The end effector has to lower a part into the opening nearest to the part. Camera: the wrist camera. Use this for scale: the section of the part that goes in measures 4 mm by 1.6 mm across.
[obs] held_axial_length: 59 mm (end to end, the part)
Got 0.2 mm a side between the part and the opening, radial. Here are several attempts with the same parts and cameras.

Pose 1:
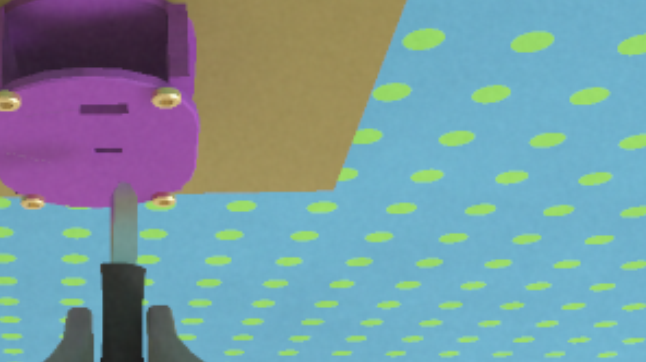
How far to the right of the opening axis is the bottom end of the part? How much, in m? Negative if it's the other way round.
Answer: 0.0027
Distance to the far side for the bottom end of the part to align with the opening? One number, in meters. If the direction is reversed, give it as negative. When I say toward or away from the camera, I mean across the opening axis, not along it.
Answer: 0.0017
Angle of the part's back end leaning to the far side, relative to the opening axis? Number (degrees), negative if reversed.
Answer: 1
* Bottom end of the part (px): (124, 183)
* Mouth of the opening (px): (107, 151)

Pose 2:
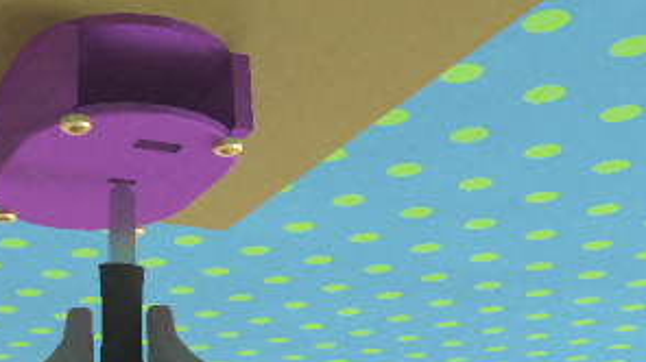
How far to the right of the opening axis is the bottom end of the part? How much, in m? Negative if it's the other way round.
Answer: -0.0001
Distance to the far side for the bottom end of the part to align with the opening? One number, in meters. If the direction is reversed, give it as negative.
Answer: 0.0000
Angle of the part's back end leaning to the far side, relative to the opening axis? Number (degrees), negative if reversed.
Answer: 0
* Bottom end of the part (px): (121, 182)
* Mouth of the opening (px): (121, 181)

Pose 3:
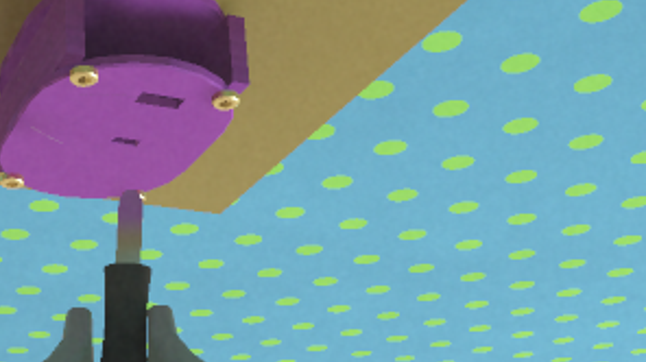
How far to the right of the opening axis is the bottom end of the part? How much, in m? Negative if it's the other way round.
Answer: 0.0007
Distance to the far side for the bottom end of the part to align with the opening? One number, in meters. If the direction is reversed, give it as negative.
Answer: 0.0030
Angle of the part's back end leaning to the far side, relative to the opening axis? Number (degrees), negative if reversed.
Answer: -6
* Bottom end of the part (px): (131, 190)
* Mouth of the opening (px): (125, 141)

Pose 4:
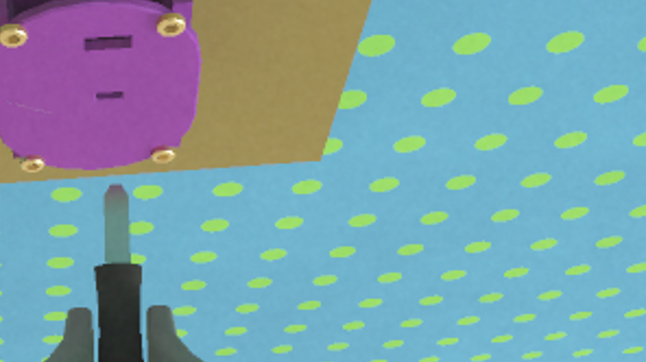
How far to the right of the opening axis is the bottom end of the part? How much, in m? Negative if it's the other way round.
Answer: -0.0003
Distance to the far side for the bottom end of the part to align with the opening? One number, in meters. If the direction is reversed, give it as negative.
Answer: -0.0027
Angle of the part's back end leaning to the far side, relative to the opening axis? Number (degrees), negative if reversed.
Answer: 4
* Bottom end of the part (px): (115, 184)
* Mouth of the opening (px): (109, 96)
